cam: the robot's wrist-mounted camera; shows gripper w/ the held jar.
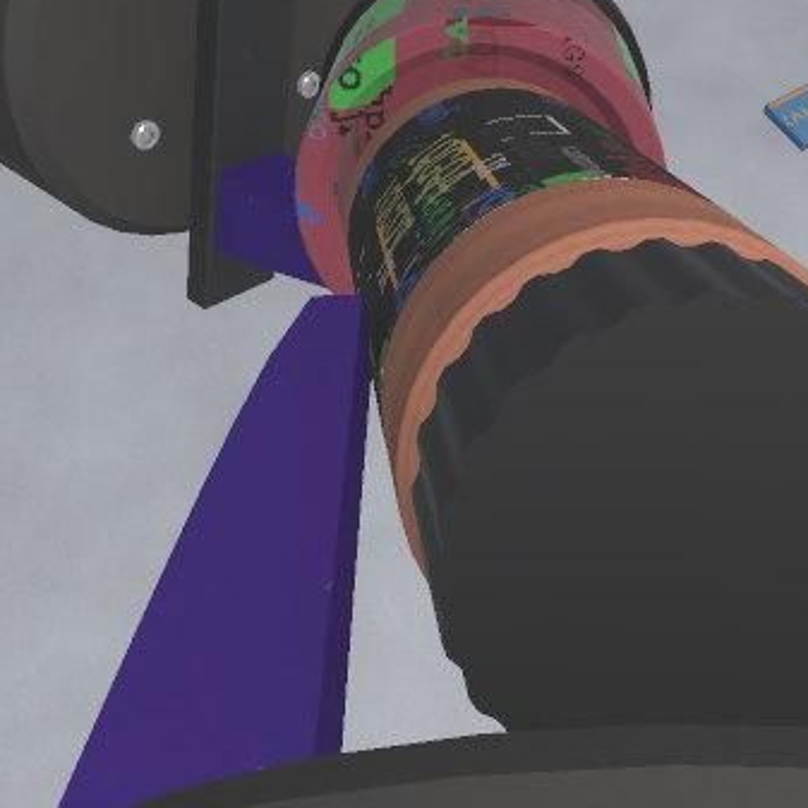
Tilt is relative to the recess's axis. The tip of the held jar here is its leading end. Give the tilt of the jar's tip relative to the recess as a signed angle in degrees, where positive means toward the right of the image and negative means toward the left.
-9°
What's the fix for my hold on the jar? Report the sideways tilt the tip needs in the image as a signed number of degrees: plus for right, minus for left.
9°
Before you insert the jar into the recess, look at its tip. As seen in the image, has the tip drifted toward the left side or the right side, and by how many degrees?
The left side, 9 degrees
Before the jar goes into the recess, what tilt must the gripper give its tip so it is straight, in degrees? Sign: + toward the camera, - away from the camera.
+10°
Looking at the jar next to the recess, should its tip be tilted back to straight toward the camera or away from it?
Its tip should be tilted back toward the camera.
